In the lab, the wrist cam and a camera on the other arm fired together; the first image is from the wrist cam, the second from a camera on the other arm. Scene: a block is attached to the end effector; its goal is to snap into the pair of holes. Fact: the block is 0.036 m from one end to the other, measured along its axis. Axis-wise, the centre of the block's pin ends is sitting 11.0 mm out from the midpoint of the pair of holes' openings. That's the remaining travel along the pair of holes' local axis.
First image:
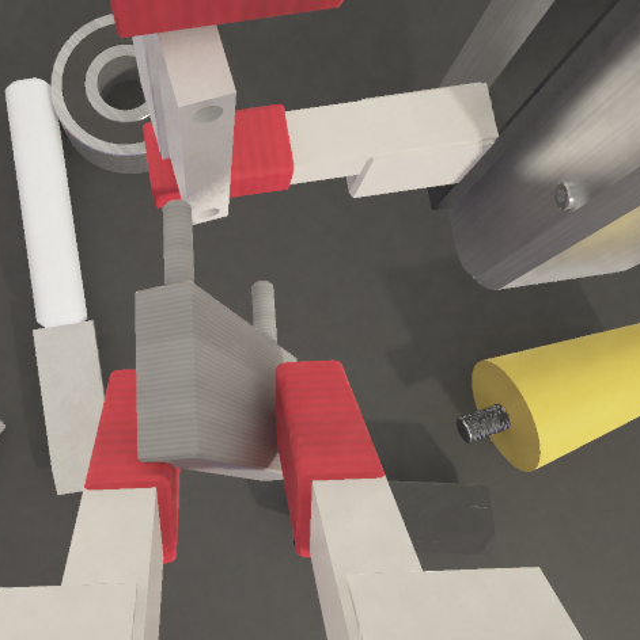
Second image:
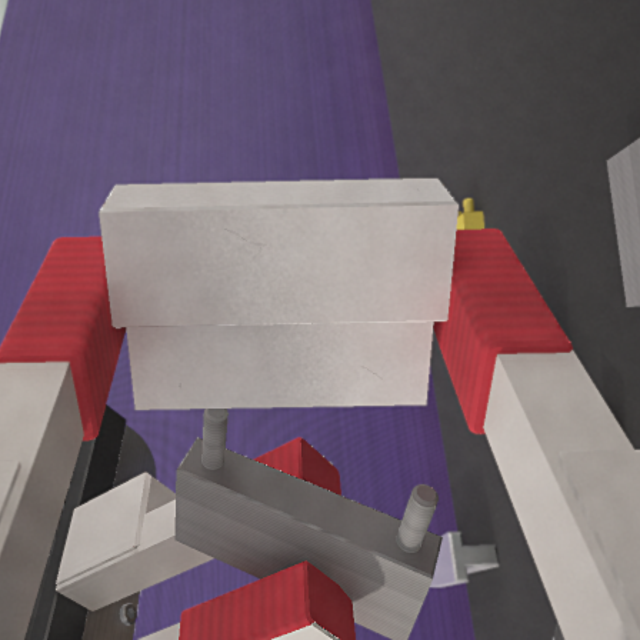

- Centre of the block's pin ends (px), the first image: (225, 249)
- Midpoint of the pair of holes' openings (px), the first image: (208, 172)
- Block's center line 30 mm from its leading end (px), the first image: (235, 433)
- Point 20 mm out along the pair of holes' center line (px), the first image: (242, 293)
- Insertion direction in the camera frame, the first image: [-0.26, -0.96, 0.14]
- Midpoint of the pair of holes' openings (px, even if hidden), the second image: (279, 392)
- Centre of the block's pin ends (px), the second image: (316, 450)
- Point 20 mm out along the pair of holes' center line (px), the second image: (281, 495)
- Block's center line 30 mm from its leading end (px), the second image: (295, 555)
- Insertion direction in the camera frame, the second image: [-0.02, -0.92, -0.40]
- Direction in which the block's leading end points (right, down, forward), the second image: [0.08, -0.80, -0.59]
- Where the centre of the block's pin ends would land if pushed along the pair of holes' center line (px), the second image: (317, 391)
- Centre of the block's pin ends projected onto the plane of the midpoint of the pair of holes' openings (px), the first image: (207, 187)
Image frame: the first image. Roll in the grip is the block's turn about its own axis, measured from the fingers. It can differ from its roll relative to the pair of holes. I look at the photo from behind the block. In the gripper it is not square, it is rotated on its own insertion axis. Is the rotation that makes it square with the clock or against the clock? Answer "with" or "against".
with
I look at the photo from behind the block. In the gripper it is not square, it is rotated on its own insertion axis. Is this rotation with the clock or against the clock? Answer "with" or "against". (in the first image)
against
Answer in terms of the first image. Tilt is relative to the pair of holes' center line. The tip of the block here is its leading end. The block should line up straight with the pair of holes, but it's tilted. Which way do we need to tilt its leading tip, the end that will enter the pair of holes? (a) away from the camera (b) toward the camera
b
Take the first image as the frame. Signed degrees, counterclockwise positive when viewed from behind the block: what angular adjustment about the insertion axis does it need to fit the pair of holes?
-23
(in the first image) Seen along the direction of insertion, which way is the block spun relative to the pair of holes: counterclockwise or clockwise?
It's spun counterclockwise.
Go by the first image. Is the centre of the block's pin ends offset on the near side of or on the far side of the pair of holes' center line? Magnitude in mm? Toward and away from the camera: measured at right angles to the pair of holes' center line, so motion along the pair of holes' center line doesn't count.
Far side, 5.7 mm
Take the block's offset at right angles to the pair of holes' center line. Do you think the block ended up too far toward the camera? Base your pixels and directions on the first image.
No
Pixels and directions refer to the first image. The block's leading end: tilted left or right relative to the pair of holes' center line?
Right
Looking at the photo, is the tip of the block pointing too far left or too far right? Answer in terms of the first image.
It's pointing too far right.
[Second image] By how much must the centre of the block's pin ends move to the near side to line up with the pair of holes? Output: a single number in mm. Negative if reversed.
0.3
